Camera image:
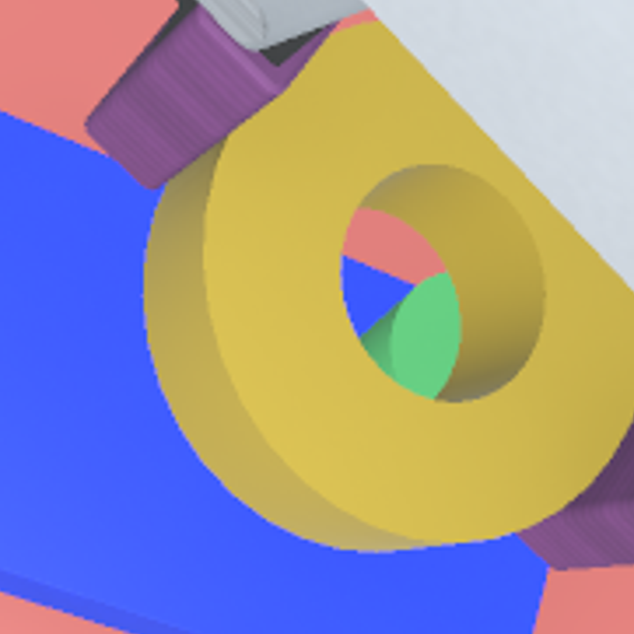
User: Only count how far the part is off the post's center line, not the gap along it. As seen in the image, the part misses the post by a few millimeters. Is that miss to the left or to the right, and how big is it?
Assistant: To the left, 16.9 mm

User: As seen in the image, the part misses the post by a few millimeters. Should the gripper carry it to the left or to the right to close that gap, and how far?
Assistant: To the right, 16.9 mm

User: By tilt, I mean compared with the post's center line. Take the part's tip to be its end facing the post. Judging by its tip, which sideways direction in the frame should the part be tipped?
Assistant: Right

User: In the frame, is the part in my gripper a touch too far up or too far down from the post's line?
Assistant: down

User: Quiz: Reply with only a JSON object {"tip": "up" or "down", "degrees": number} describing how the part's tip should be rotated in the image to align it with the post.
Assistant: {"tip": "down", "degrees": 6}

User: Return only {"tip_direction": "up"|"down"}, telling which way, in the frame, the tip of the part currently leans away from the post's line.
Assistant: {"tip_direction": "up"}
